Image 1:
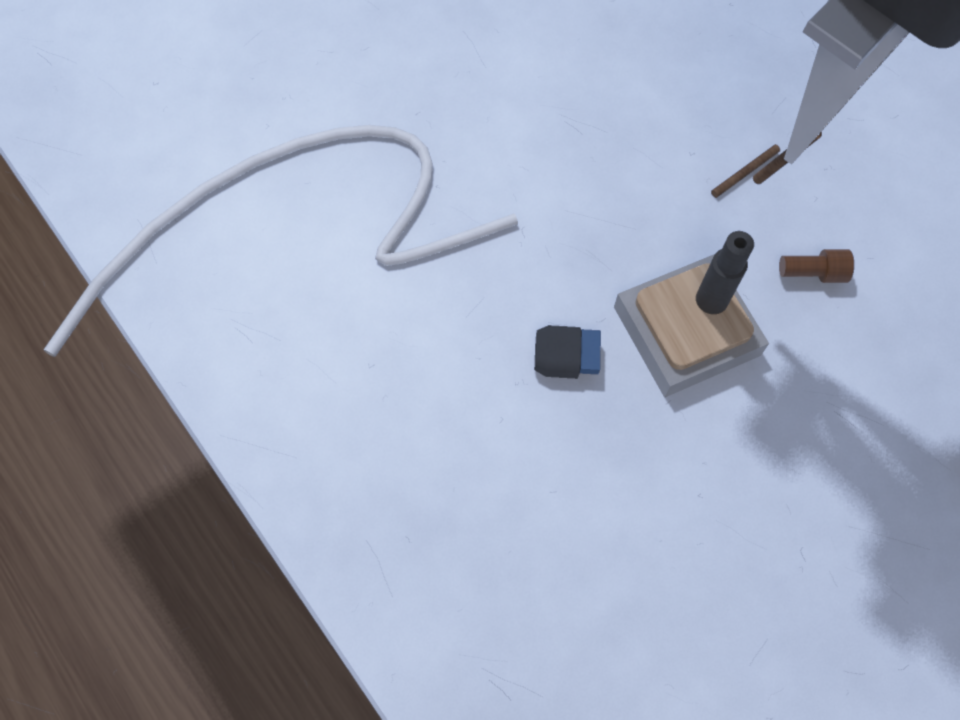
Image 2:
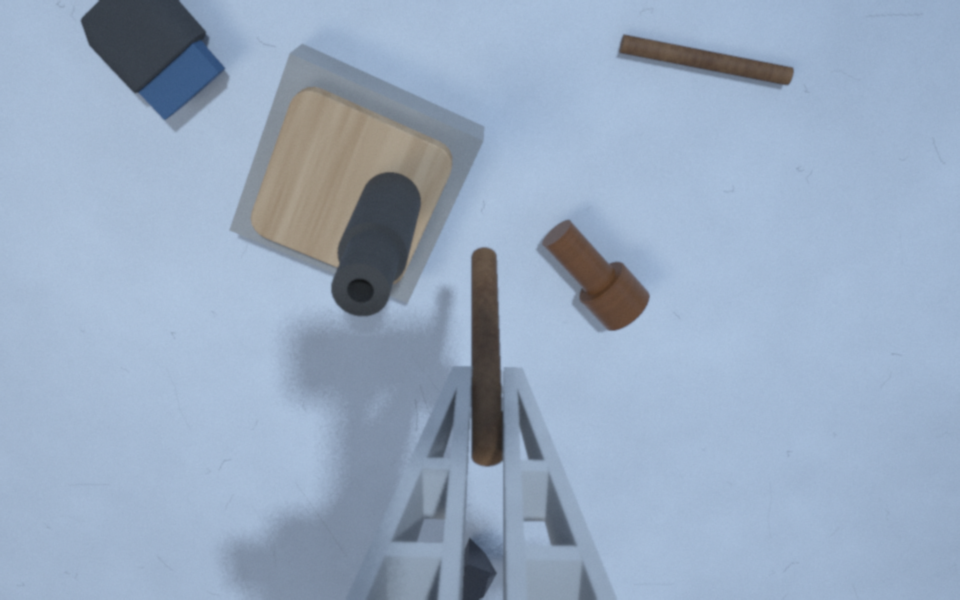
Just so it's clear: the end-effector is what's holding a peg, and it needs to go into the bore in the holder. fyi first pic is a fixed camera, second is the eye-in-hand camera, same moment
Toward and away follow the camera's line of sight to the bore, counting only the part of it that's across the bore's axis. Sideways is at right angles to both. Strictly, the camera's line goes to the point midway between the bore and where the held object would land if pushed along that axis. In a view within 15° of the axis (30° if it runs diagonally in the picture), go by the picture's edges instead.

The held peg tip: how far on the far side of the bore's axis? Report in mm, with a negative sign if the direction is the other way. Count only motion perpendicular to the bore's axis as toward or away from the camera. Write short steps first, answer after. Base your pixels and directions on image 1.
Image 1: tip at [757, 179], bore at [740, 243]
Image 2: tip at [484, 257], bore at [360, 290]
Let g be the gap along the axis, d the offset away from image 1's camera, and s the offset to the right in image 1
s ≈ -5.6 mm
In image 1 it looks 29.8 mm out along the axis: 0.54 g + 0.84 d + 0.01 s = 29.8
In image 2 it looks -14.6 mm out along the axis: 0.46 g - 0.49 d + 0.74 s = -14.6
Solving: g = 9.0 mm, d = 29.8 mm
Answer: 29.8

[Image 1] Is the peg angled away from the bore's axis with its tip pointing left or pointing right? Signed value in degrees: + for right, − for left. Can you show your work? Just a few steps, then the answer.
Tip at [757, 179]
20 mm back along its center line: [779, 161]
If it were straight, that would be at [769, 154]
The difference has a component of 12.4 px right
At about 2.26 px/mm, that's 12.4 / 2.26 = 5.5 mm
Its back end leans asin(5.5 / 20) = 16° that way, so its tip points left
Answer: -16

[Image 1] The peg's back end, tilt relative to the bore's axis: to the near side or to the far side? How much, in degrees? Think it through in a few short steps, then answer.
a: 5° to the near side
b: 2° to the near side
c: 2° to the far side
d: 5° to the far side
Tip at [757, 179]
20 mm back along its center line: [779, 161]
If it were straight, that would be at [769, 154]
The difference has a component of 1.4 px to the near side
At about 1.84 px/mm, that's 1.4 / 1.84 = 0.8 mm
Its back end leans asin(0.8 / 20) = 2° that way, so its tip points to the far side
Answer: b
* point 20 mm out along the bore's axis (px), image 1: [751, 220]
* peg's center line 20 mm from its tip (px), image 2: [485, 325]
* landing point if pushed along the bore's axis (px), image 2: [484, 240]
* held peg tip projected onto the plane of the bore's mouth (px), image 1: [752, 189]

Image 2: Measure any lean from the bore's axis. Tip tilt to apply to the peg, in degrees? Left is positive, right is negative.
-5°

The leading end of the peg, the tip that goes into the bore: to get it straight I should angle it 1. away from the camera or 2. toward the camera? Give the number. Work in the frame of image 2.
1

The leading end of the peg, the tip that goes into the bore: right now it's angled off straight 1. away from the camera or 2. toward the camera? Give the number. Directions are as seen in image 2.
2
